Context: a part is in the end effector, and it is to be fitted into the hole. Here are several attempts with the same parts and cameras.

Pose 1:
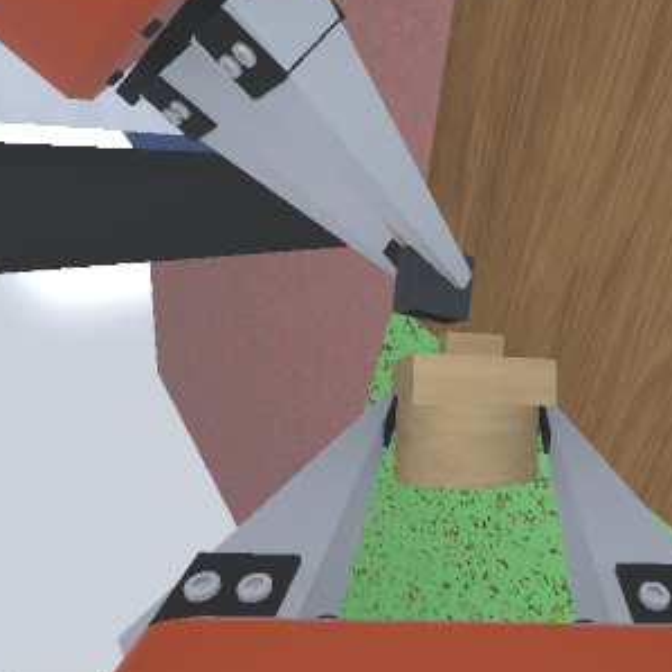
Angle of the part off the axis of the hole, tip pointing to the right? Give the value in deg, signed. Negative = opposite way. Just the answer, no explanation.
-5

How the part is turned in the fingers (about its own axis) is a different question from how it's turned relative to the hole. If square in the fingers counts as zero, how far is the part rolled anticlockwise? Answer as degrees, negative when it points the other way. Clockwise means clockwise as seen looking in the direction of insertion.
-18

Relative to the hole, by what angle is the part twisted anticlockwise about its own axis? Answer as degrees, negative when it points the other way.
17

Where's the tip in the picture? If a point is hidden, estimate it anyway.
(470, 335)

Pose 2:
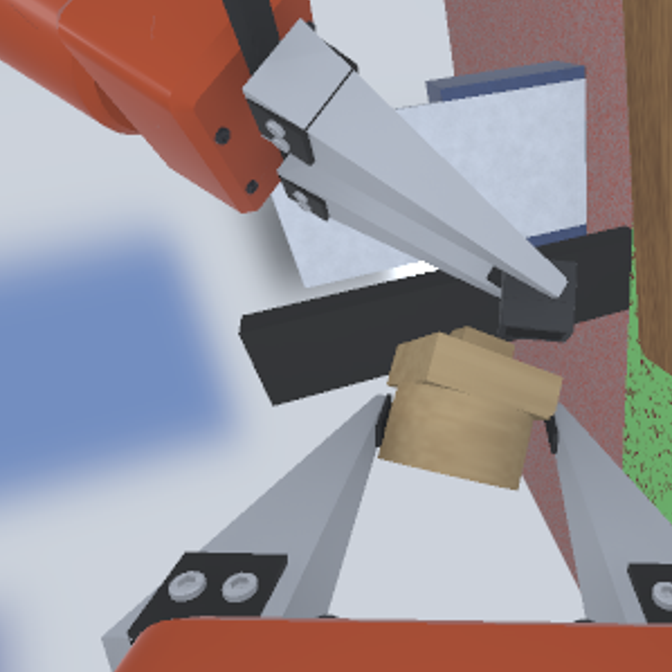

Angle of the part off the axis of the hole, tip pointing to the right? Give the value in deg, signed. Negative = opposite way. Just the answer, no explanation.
9

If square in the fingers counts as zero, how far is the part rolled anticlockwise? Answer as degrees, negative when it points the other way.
-27

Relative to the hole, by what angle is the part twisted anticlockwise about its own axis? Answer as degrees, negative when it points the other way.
-26

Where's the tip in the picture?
(483, 337)

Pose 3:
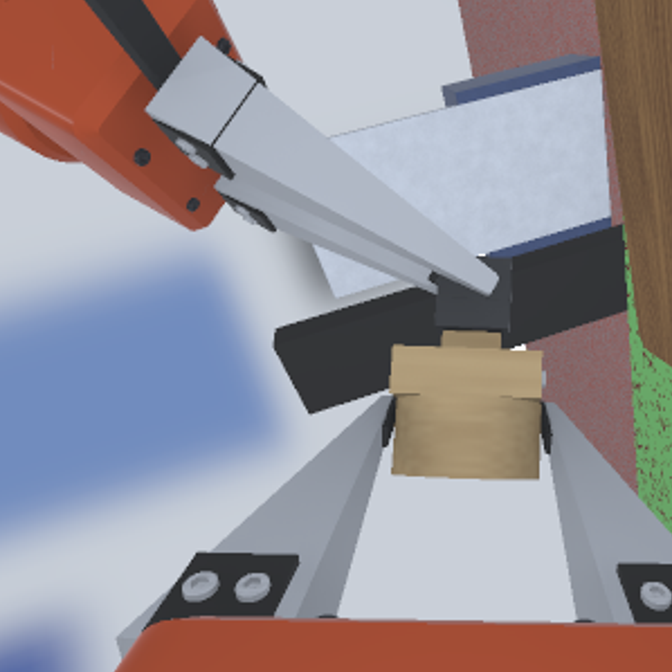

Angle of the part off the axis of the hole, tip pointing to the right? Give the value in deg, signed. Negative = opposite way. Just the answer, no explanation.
0

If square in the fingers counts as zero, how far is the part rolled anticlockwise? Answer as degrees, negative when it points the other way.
4

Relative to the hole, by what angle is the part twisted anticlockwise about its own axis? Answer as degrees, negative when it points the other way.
0

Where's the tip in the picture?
(472, 335)

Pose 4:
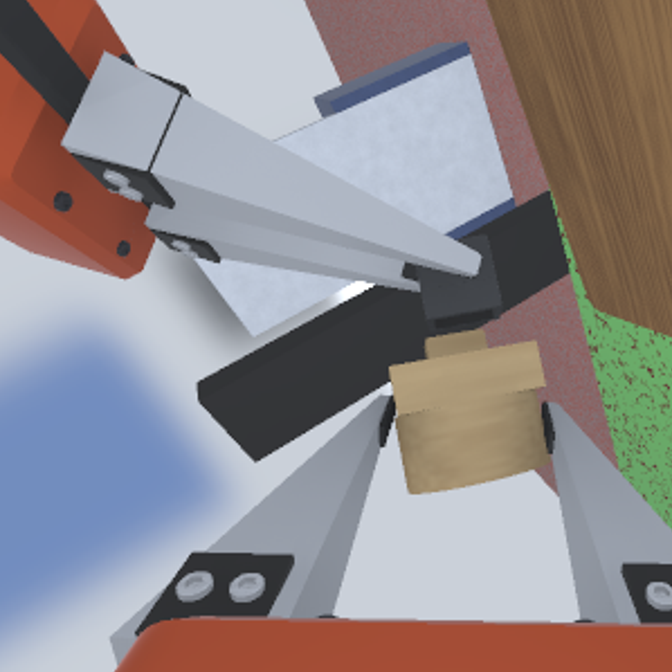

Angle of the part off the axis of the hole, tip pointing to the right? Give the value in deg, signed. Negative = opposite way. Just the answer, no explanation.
0

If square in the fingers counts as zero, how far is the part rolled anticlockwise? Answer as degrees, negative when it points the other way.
-8

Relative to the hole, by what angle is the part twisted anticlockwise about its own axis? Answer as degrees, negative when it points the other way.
-7

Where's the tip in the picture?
(453, 336)

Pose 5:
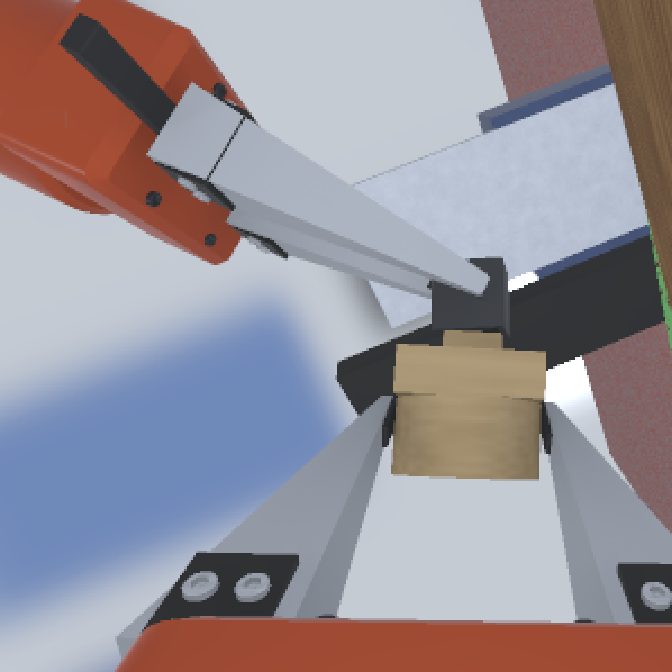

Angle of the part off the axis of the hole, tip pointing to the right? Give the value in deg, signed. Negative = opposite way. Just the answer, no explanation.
3

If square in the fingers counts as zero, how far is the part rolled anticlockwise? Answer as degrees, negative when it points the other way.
0

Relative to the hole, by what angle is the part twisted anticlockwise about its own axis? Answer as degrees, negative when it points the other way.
-12

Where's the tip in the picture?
(472, 335)

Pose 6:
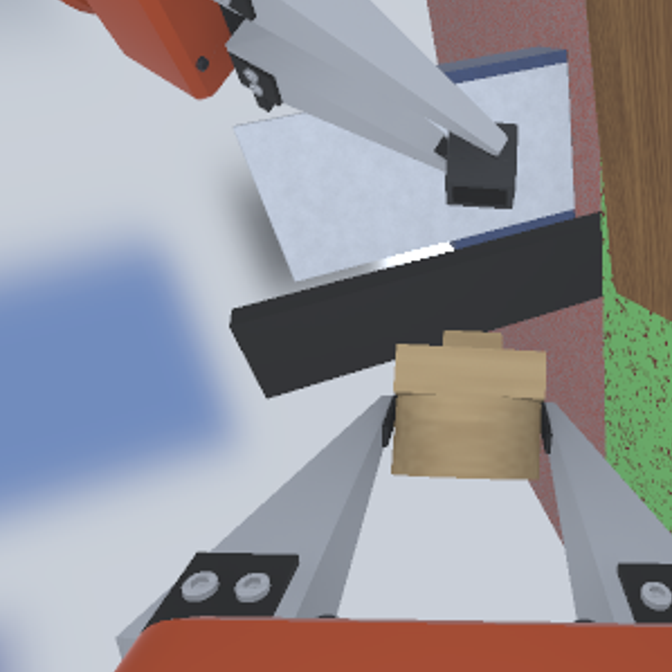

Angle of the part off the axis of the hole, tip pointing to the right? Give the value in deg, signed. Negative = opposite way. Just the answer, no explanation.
0

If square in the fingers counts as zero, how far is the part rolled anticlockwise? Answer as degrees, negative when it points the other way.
0

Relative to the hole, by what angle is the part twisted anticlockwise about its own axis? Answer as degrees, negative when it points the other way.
0

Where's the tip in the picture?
(472, 335)

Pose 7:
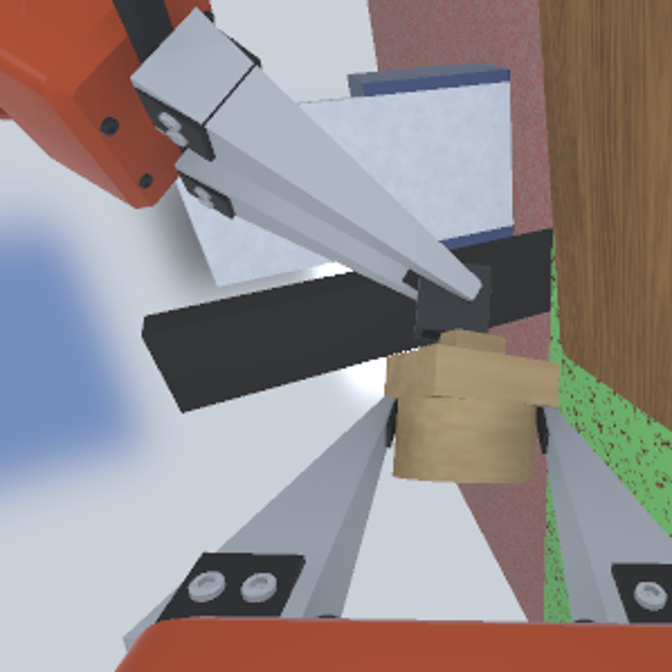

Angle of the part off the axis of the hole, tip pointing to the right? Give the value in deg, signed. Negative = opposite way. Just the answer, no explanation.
0

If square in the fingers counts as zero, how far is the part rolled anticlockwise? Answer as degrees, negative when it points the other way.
-31

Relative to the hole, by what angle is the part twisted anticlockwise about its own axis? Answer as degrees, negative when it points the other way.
-23

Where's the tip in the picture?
(473, 335)

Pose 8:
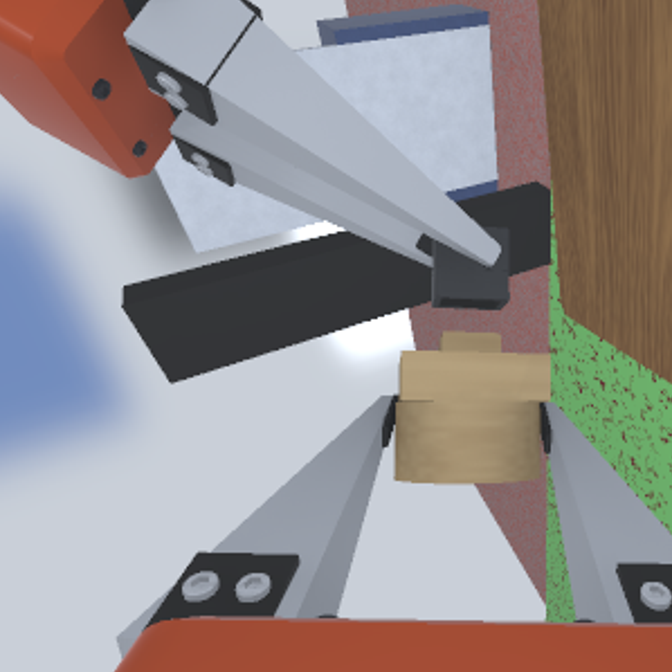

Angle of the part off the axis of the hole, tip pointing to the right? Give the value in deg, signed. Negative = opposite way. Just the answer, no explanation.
0

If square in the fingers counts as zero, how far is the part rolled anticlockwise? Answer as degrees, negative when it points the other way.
-9

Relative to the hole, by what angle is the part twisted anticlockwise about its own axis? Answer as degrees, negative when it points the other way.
0

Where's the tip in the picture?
(469, 335)
